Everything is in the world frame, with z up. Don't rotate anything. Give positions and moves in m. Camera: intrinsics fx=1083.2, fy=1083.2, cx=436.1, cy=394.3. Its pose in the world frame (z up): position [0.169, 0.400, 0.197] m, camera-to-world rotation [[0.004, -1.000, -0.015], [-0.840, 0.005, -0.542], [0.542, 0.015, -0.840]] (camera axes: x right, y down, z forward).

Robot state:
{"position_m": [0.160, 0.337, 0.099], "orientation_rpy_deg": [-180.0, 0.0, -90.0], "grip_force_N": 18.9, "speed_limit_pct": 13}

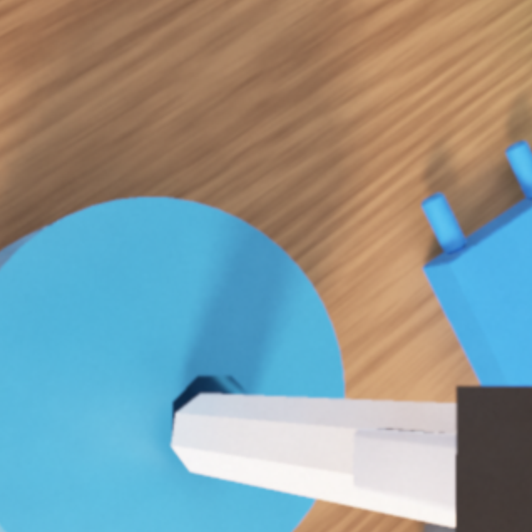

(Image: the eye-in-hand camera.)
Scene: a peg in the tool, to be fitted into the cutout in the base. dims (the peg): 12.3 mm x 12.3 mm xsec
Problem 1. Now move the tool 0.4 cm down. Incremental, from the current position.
[0.000, 0.000, -0.004]
